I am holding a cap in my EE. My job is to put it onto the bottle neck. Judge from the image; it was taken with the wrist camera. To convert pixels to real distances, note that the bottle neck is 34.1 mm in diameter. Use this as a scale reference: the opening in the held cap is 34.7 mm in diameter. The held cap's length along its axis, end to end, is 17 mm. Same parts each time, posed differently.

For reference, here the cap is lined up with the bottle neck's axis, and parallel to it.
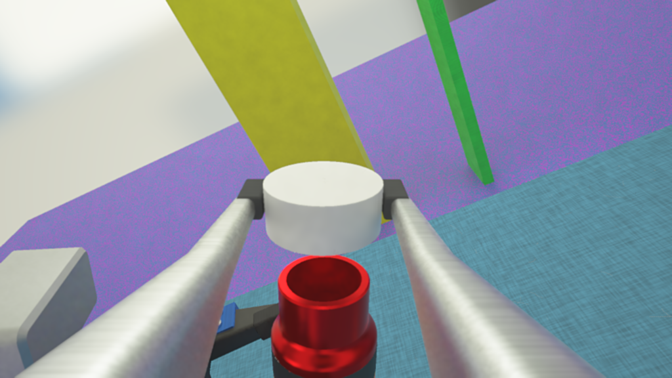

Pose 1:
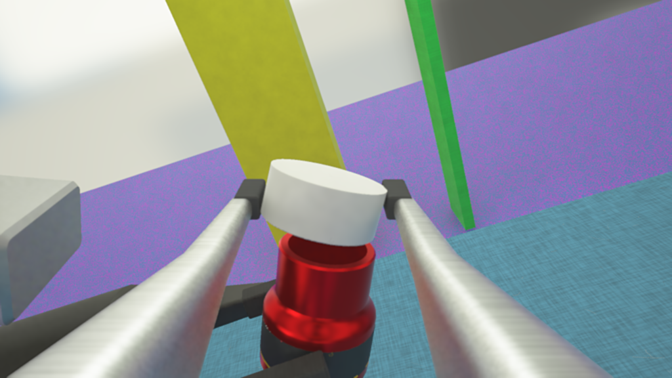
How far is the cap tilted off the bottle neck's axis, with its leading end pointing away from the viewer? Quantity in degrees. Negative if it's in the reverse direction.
-6

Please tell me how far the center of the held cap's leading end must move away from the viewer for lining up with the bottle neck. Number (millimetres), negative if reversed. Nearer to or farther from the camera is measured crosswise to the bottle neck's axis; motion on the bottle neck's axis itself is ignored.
0.4

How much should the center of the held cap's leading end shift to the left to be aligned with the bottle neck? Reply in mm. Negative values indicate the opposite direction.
-4.3
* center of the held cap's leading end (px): (317, 222)
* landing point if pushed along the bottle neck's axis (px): (315, 244)
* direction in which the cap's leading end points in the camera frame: [-0.24, 0.95, 0.20]
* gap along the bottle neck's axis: 8.2 mm

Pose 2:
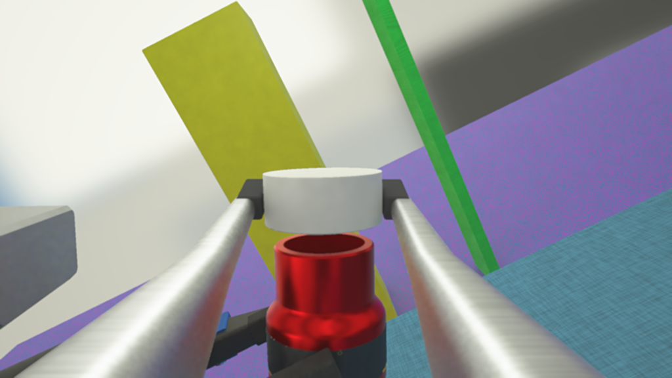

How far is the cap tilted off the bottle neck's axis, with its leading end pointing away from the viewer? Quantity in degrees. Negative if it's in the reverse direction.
0

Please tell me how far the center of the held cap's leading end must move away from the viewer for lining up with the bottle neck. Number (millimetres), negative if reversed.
-0.1

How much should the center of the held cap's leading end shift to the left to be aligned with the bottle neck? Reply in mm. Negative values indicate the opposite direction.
0.1
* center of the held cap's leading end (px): (324, 221)
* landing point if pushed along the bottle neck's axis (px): (324, 242)
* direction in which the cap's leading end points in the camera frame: [0.02, 0.99, 0.12]
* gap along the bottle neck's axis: 7.3 mm

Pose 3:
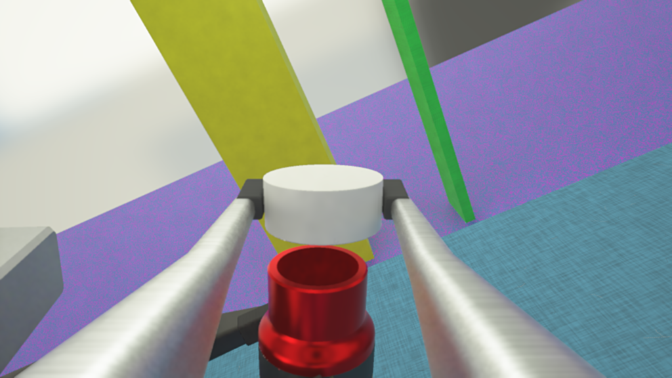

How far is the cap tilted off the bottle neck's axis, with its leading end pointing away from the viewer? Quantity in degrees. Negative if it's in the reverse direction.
-3

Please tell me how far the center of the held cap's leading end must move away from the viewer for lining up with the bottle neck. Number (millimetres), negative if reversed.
-5.3

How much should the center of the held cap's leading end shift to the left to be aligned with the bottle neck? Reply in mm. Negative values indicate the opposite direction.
1.7
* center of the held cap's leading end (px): (323, 223)
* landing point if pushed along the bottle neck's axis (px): (323, 257)
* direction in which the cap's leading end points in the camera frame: [0.00, 0.97, 0.25]
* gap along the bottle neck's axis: 12.8 mm

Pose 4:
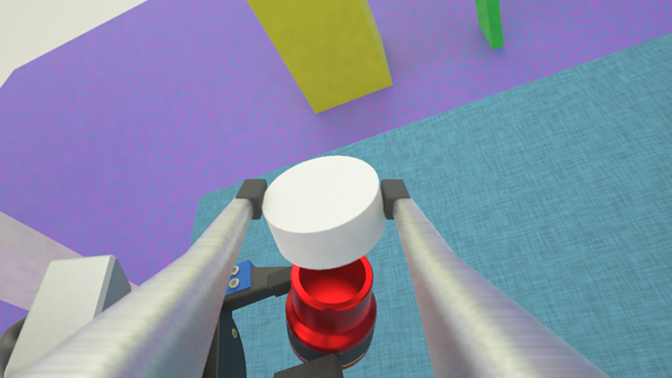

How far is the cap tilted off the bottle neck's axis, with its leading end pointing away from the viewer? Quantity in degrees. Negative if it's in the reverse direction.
-5

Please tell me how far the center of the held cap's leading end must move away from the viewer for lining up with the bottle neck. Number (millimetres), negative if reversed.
1.9

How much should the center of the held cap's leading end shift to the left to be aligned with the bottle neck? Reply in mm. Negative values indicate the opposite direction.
-1.2
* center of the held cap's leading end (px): (330, 226)
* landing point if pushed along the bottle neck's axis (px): (329, 276)
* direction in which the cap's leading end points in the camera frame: [0.21, 0.77, 0.60]
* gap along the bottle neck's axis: 30.7 mm

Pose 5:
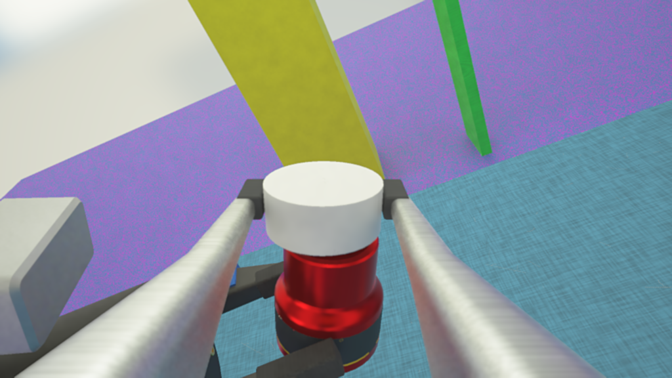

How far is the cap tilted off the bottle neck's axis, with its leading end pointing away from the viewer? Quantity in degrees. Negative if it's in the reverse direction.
-4

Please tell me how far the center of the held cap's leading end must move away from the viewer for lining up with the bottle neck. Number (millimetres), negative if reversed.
0.4

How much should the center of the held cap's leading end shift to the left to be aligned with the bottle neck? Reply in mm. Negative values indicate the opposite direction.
-2.7
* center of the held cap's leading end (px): (323, 225)
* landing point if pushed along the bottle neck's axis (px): (323, 236)
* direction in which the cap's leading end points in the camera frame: [-0.01, 0.92, 0.39]
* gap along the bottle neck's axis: 4.5 mm

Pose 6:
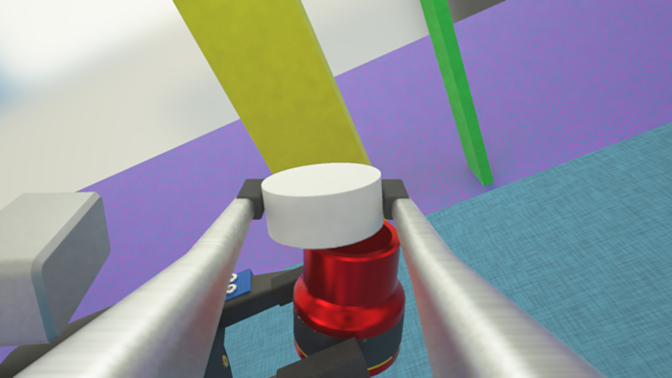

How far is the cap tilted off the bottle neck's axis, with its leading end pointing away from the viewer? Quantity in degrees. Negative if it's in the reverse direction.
-6

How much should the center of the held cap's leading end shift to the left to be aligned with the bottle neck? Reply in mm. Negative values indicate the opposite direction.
-9.1
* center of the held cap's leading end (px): (325, 224)
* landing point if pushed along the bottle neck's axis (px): (325, 232)
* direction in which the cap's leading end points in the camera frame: [0.09, 0.95, 0.29]
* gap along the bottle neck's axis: 3.1 mm

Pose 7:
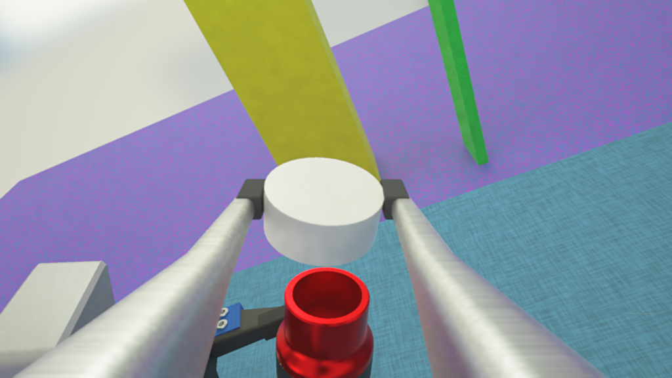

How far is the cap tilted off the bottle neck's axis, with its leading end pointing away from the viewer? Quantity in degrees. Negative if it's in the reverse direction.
7

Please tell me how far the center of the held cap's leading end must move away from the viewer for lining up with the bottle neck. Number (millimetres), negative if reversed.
3.0

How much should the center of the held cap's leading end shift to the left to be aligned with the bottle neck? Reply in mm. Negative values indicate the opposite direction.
-3.6
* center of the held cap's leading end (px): (320, 226)
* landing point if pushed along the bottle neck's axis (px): (317, 297)
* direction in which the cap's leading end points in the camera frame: [-0.11, 0.83, 0.55]
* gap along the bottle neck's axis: 32.6 mm
